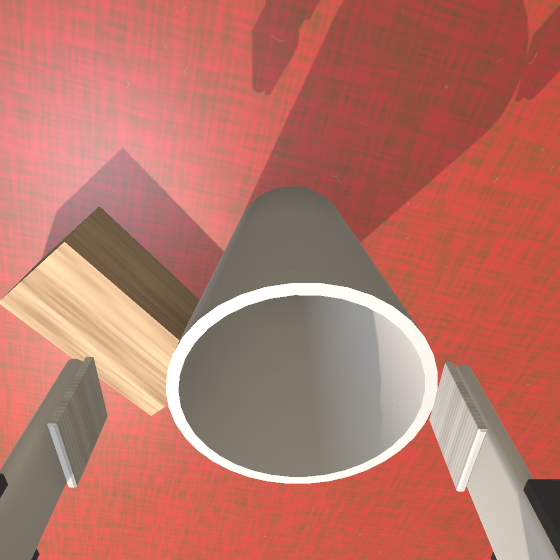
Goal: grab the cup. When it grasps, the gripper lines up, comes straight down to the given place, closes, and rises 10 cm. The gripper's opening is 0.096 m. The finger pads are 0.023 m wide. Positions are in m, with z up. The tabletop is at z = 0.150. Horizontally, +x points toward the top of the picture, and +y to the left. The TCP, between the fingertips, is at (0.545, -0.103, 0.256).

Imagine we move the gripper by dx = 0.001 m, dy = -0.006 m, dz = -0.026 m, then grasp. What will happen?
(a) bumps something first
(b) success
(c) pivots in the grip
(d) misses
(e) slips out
b

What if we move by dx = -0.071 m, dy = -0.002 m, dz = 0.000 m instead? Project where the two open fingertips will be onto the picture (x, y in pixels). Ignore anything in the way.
(146, 531) and (407, 533)
